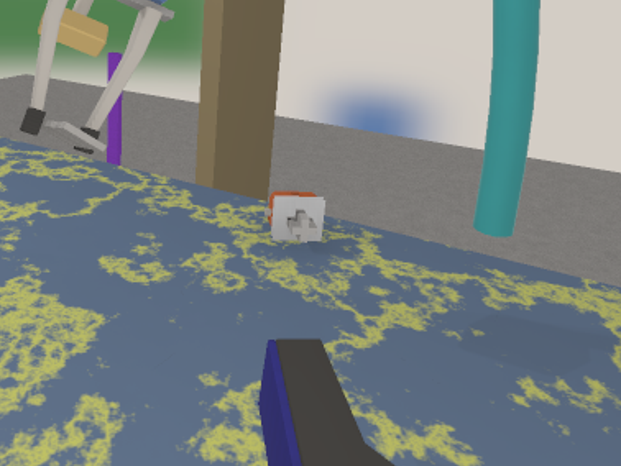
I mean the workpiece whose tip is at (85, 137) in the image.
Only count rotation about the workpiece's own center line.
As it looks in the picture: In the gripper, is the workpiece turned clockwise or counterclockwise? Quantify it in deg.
11° clockwise
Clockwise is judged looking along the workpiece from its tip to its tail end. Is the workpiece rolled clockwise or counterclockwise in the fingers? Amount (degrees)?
11° clockwise
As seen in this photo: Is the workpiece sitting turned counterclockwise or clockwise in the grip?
clockwise
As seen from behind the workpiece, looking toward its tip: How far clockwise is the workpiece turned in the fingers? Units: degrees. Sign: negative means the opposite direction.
-11
